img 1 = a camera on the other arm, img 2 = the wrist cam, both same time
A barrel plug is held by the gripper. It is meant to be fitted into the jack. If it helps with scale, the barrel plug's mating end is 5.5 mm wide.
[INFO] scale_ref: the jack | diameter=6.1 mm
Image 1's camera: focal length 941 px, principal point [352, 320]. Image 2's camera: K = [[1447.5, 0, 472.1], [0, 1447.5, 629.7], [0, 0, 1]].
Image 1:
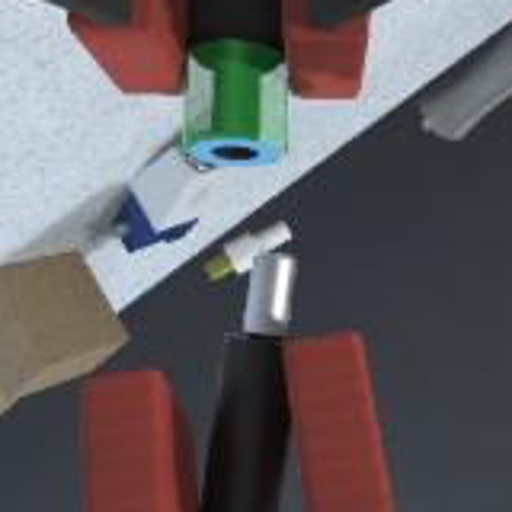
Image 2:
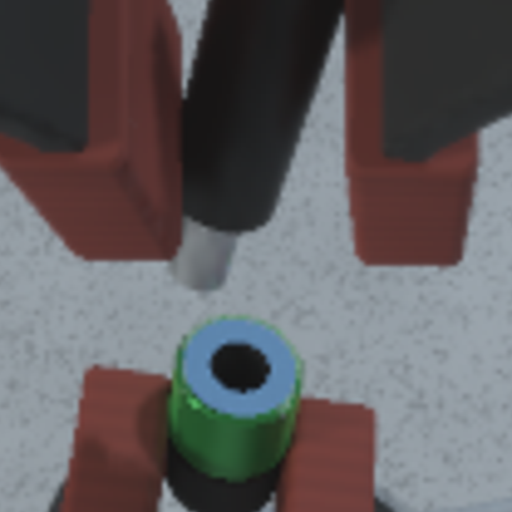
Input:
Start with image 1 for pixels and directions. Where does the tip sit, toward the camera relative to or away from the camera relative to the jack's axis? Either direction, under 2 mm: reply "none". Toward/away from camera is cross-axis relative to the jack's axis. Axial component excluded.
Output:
none
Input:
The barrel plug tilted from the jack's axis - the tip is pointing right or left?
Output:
right
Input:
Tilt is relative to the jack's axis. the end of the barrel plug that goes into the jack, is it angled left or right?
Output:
right
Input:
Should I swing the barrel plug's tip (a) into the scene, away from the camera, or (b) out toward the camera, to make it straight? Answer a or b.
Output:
a
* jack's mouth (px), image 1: [235, 152]
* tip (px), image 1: [276, 253]
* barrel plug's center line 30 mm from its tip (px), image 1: [242, 488]
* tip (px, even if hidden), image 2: [195, 275]
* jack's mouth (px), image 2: [240, 367]
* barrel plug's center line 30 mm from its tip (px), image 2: [274, 12]
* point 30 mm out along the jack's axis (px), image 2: [273, 173]
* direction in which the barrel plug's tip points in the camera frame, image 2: [-0.36, 0.49, 0.80]
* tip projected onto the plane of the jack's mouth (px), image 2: [187, 349]
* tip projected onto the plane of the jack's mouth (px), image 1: [278, 156]
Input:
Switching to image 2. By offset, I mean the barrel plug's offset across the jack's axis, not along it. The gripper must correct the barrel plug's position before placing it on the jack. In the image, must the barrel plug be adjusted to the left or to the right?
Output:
To the right
